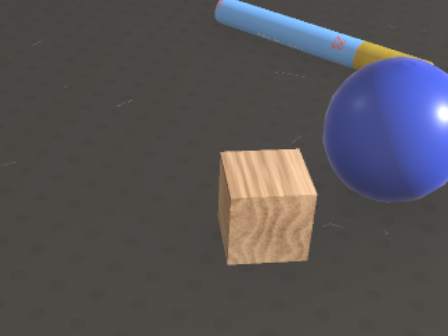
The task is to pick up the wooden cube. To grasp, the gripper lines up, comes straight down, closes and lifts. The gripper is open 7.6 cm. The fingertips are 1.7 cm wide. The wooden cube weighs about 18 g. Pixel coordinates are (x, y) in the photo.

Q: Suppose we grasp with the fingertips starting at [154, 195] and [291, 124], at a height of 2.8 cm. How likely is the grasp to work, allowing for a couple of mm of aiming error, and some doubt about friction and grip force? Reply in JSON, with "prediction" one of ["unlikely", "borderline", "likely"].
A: {"prediction": "unlikely"}
